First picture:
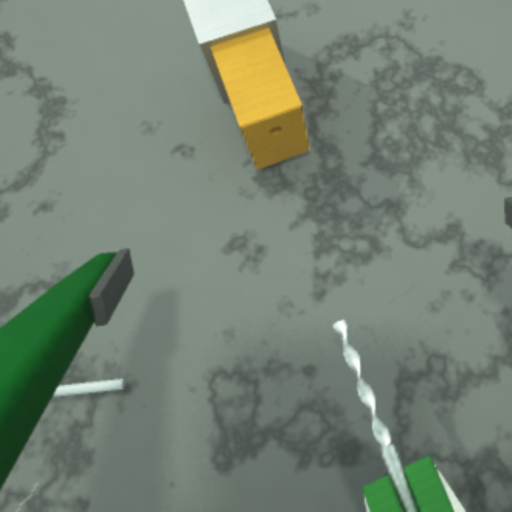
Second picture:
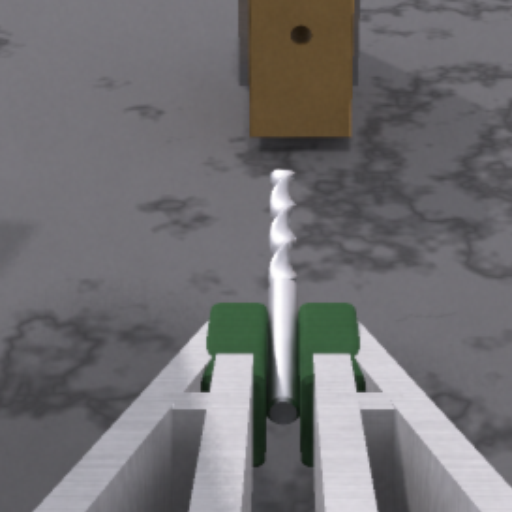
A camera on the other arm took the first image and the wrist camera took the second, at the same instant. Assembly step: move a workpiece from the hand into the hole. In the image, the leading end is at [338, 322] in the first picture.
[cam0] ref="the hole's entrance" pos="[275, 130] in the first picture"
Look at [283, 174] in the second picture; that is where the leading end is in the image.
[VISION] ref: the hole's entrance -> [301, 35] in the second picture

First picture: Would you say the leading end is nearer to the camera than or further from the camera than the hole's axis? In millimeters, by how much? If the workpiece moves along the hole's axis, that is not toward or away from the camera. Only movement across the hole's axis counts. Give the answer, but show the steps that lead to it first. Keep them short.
The first picture: leading end at [338, 322], hole at [275, 130]
The second picture: leading end at [283, 174], hole at [301, 35]
Let g be the gap along the axis, d the offset away from the first picture's camera, and s the offset to the right in the first picture
s ≈ -2.8 mm
In the first picture it looks 44.9 mm out along the axis: 0.87 g + 0.5 d + 0.01 s = 44.9
In the second picture it looks 17.3 mm out along the axis: 0.37 g + 0.93 d = 17.3
Solving: g = 53.1 mm, d = -2.5 mm
Answer: 2.5 mm nearer
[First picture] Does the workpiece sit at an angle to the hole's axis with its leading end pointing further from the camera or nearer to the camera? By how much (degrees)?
0°
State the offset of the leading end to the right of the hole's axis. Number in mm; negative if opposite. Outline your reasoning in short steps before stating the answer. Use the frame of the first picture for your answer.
Leading end at [338, 322], hole at [275, 130]
Gap along the axis ≈ 53.6 mm
Pushed straight in, it lands at [263, 129]
Its miss has a component of 10.5 px to the left
Scale that way ≈ 3.8 px/mm
Offset = 10.5 / 3.8 = 2.8 mm
Answer: -2.8
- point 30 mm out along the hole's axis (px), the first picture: [314, 229]
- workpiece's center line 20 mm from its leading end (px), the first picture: [373, 413]
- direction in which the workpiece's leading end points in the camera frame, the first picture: [-0.38, -0.82, 0.42]
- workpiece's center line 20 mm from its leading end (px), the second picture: [283, 258]
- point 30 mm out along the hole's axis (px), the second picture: [303, 115]
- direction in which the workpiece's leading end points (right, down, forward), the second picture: [0.00, -0.40, 0.91]
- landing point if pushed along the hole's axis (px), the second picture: [283, 19]
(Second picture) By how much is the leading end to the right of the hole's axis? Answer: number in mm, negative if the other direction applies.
-2.8
